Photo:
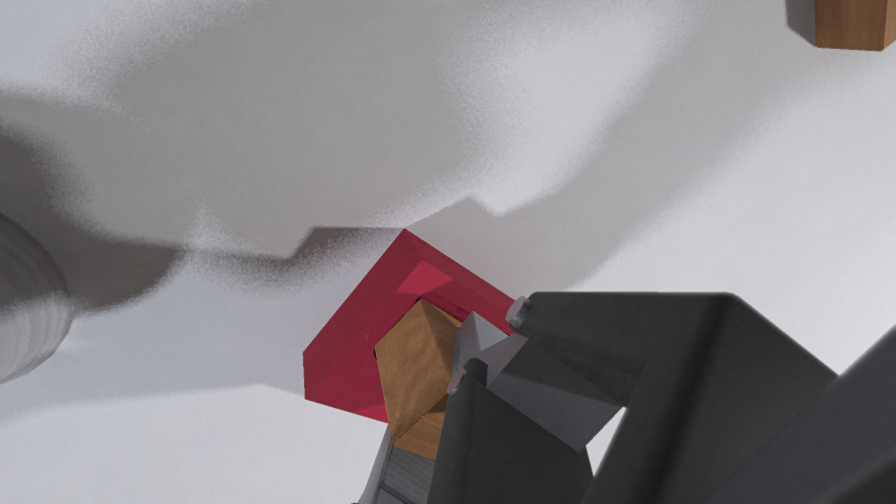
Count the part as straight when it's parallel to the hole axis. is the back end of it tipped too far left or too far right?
left
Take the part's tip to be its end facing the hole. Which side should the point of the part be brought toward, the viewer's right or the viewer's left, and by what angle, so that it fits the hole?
The viewer's left, 3°
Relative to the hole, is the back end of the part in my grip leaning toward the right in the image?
No
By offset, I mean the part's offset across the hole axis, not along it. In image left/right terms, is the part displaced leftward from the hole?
Yes
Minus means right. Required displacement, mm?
-1.8 mm
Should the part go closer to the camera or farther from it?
Farther
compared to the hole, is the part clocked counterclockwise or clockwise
clockwise
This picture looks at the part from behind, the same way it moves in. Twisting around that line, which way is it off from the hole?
Clockwise.
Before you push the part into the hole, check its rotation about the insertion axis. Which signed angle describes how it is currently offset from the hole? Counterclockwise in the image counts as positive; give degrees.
-3°
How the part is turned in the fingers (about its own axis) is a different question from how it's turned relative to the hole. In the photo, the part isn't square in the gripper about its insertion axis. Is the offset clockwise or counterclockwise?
Clockwise
